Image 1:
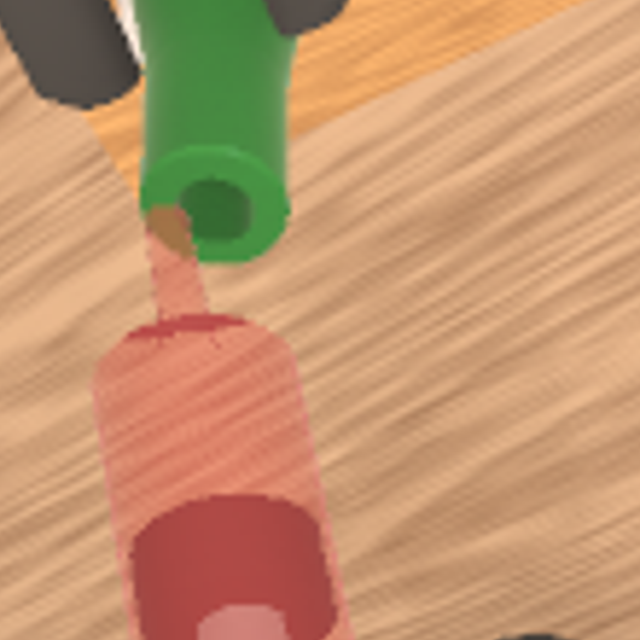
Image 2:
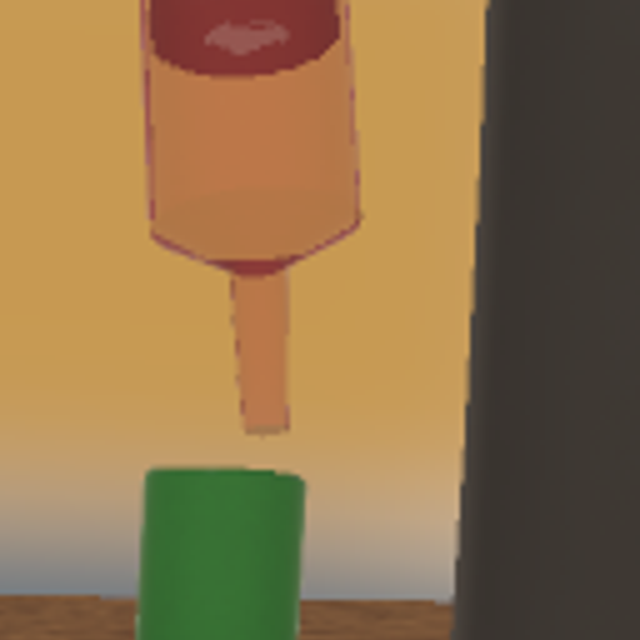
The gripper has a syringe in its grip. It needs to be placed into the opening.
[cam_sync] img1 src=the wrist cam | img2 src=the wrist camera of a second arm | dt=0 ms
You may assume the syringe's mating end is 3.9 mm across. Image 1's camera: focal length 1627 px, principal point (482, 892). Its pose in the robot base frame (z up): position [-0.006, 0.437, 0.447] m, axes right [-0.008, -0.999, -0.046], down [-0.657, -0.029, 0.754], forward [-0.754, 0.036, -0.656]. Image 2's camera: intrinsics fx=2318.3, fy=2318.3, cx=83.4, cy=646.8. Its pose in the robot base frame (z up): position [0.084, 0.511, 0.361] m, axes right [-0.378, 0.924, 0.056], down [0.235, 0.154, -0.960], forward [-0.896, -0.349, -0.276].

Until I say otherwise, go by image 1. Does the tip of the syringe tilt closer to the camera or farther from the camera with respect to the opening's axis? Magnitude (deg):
6 degrees closer

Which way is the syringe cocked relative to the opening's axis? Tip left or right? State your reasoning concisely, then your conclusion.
Tip at (166, 220)
30 mm back along its center line: (231, 576)
If it were straight, that would be at (154, 550)
The difference has a component of 77.7 px right
At about 15.42 px/mm, that's 77.7 / 15.42 = 5.0 mm
Its tail end leans asin(5.0 / 30) = 10° that way, so its tip points left
Answer: left

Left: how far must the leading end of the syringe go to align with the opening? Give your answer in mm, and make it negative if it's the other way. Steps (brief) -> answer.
Tip at (166, 220), opening at (214, 211)
Gap along the axis ≈ 2.8 mm
Pushed straight in, it lands at (167, 193)
Its miss has a component of 48.5 px left
Scale that way ≈ 13.75 px/mm
Offset = 48.5 / 13.75 = 3.5 mm
Answer: -3.5
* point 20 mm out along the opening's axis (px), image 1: (211, 416)
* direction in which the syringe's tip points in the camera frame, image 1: [-0.21, -0.93, 0.32]
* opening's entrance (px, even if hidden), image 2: (225, 473)
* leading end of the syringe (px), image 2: (265, 430)
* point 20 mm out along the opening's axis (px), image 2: (241, 180)
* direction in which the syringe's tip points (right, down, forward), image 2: [0.04, 0.98, -0.17]
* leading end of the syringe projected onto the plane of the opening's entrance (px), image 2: (263, 472)
